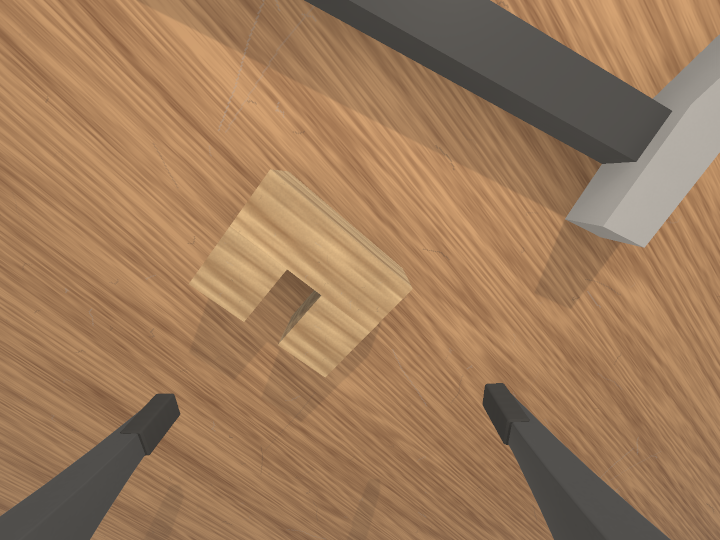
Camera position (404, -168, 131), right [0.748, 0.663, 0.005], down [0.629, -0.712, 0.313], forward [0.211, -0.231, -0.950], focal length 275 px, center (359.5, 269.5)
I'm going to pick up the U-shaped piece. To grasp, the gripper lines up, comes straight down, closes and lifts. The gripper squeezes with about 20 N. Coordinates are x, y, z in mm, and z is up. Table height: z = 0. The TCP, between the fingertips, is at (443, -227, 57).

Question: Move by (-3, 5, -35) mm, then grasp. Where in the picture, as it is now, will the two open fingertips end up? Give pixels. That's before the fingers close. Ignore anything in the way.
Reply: (227, 333) and (454, 326)

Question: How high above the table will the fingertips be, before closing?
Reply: 22 mm

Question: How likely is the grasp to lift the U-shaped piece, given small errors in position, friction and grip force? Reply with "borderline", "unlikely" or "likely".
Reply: likely

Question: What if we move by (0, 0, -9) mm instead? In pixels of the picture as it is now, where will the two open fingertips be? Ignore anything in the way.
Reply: (193, 384) and (472, 375)
